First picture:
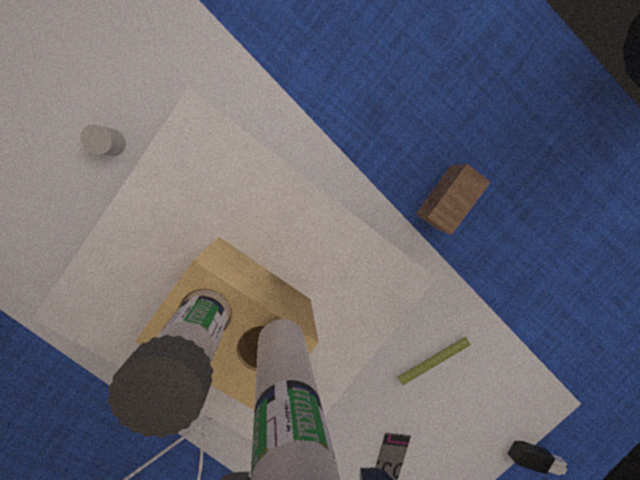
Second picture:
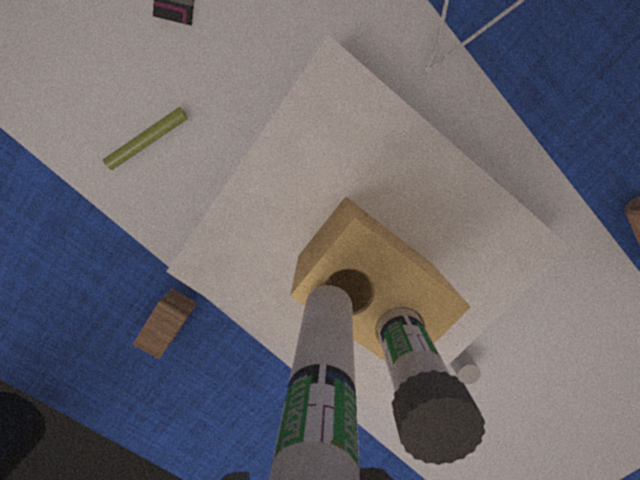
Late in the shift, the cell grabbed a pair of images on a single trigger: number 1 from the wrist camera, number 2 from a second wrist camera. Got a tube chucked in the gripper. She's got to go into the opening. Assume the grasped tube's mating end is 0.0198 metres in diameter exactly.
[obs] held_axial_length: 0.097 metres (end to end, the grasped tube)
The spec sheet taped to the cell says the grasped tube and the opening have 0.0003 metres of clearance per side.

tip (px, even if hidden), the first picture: (281, 340)
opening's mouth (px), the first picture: (262, 349)
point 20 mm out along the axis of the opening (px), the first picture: (258, 376)
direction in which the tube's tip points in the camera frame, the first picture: [-0.16, -0.14, 0.98]
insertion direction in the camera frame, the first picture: [-0.10, -0.20, 0.97]
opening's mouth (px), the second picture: (348, 292)
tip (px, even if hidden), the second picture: (328, 305)
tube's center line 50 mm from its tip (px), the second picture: (321, 397)
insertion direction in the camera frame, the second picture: [0.01, -0.29, 0.96]
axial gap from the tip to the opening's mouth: 1.9 mm
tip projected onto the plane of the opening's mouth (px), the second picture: (328, 303)
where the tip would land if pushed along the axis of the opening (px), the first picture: (281, 338)
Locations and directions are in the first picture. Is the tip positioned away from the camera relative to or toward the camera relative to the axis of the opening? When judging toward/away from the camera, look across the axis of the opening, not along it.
toward
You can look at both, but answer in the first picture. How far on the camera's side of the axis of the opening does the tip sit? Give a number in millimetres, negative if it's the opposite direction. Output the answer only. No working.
+5.8
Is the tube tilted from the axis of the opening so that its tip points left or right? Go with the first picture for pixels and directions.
left
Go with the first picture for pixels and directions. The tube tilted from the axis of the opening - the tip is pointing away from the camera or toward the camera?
away
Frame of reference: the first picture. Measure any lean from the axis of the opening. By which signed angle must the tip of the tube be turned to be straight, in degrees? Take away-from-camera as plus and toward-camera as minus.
-3.6°
